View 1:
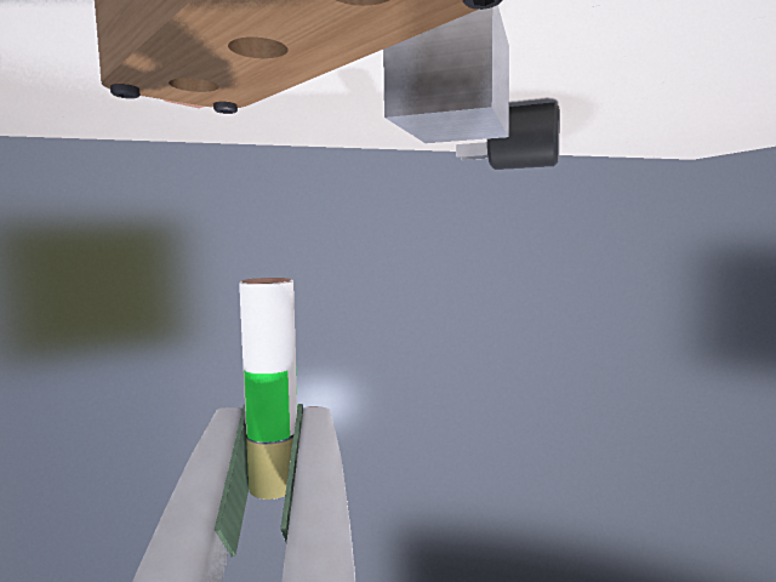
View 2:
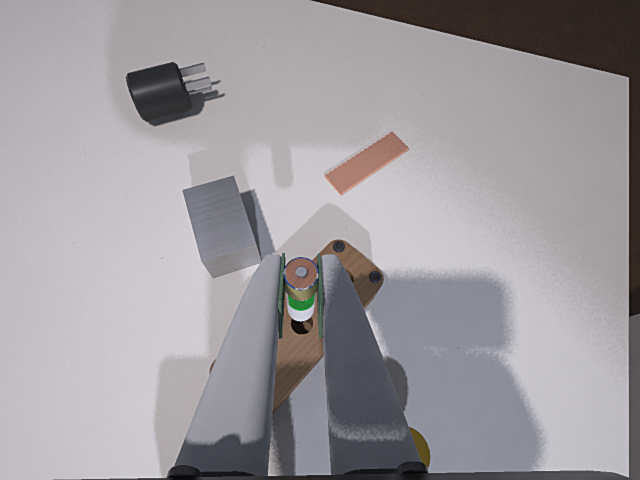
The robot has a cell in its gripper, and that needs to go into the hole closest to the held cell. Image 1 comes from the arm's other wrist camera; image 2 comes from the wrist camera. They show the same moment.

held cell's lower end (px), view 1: (266, 279)
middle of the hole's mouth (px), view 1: (258, 48)
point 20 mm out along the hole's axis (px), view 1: (263, 153)
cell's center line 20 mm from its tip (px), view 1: (270, 377)
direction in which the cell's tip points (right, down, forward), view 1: [-0.01, -0.99, -0.13]
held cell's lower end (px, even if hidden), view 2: (300, 308)
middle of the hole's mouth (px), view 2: (301, 323)
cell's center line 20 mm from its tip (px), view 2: (301, 294)
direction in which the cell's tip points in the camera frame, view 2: [-0.05, 0.39, 0.92]
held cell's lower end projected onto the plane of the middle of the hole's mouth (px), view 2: (301, 329)
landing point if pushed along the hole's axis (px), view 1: (255, 42)
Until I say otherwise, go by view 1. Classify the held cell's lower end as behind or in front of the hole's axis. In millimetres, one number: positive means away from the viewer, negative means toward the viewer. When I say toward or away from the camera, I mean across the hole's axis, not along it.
-2.8
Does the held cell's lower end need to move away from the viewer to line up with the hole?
yes
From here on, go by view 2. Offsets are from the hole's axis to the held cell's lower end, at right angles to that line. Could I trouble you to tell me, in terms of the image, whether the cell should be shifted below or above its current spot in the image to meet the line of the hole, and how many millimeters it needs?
Above, 2.9 mm
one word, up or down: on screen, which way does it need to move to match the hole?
up
